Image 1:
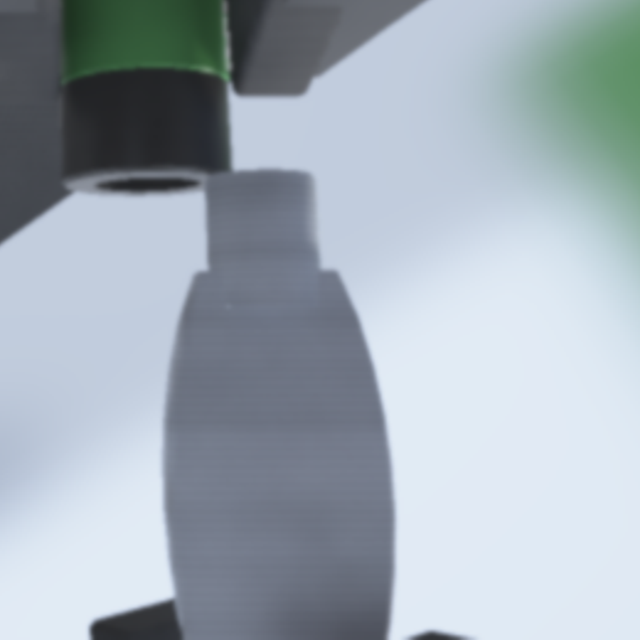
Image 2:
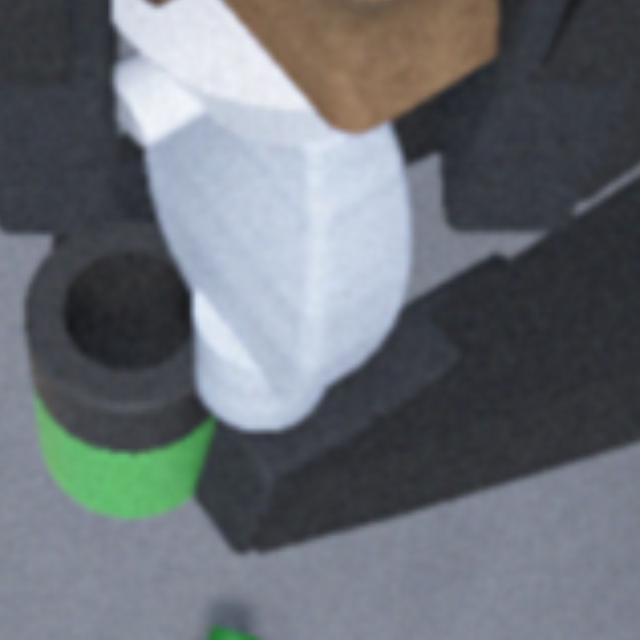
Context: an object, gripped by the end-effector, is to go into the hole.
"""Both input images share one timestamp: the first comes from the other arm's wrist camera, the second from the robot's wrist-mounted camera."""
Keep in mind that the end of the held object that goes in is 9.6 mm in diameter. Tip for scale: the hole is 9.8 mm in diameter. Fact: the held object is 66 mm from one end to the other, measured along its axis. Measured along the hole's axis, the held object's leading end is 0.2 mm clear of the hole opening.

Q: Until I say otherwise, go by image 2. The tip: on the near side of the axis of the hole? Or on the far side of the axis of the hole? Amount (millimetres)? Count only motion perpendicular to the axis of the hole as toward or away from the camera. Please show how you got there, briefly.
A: Image 2: tip at x=260, y=370, hole at x=128, y=310
Image 1: tip at x=259, y=176, hole at x=147, y=185
Let g be the gap along the axis, d the offset away from image 2's camera, and s the offset to the right in image 2
s ≈ 9.8 mm
In image 2 it looks -4.6 mm out along the axis: 0.42 g + 0.91 d - 0.07 s = -4.6
In image 1 it looks -0.4 mm out along the axis: 0.99 g - 0.1 d - 0.11 s = -0.4
Solving: g = 0.2 mm, d = -4.4 mm
Answer: 4.4 mm to the near side
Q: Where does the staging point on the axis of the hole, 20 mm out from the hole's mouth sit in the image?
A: x=125, y=181
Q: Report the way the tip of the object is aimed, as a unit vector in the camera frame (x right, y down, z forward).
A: [0.04, 0.50, 0.87]
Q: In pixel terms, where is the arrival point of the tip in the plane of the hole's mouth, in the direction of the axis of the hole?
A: x=260, y=371
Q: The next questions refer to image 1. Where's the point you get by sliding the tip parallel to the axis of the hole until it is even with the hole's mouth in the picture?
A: x=259, y=174
